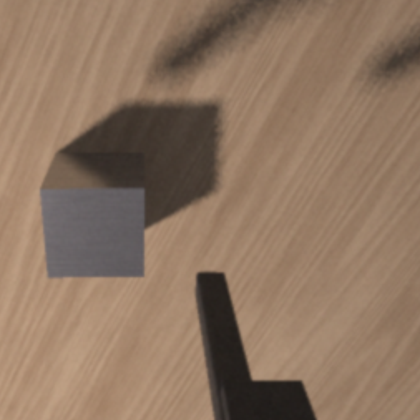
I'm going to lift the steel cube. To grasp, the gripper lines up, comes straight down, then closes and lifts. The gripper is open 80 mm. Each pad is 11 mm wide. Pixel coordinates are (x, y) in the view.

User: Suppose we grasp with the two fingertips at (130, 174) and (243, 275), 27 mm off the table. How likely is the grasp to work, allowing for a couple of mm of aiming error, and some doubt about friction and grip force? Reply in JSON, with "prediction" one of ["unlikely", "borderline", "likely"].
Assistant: {"prediction": "unlikely"}
